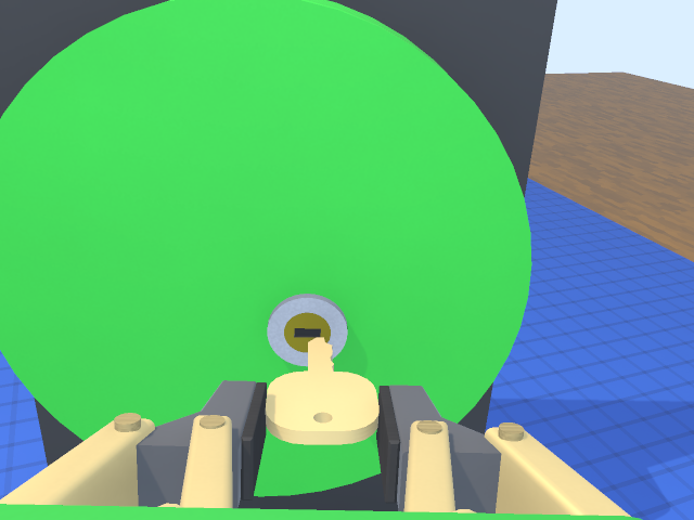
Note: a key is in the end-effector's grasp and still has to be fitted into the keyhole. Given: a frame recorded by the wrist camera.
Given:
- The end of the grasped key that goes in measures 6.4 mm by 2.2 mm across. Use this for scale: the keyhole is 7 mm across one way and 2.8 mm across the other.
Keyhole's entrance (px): [307, 333]
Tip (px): [320, 340]
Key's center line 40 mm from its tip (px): [322, 427]
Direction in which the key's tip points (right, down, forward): [-0.06, -0.34, 0.94]
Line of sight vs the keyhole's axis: 32 degrees
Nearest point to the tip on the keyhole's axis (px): [307, 333]
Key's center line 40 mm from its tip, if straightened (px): [318, 442]
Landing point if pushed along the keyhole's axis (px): [320, 340]

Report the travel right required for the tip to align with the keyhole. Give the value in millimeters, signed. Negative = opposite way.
-3.5

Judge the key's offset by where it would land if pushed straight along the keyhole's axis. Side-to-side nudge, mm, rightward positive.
-3.5 mm

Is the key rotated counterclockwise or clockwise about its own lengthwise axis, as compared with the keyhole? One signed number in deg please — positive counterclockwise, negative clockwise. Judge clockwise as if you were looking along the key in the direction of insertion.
0

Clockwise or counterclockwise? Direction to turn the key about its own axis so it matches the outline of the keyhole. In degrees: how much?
0 degrees

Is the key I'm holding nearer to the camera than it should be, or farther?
It's farther than it should be.

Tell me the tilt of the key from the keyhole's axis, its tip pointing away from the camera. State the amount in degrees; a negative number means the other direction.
5

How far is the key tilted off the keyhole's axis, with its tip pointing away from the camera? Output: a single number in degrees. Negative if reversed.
5

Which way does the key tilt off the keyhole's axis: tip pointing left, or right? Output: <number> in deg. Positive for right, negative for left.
-1

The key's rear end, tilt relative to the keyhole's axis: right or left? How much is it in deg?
Right, 1 degree
